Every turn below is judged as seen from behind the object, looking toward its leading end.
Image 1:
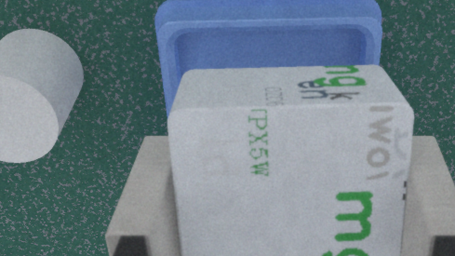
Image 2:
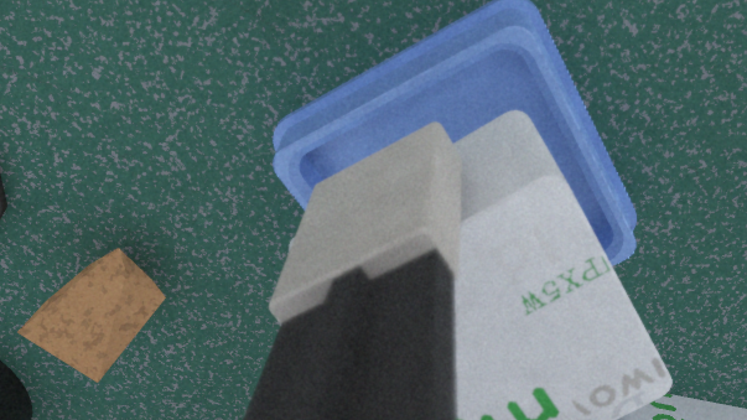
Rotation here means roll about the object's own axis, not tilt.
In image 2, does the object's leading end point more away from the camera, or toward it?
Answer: Away
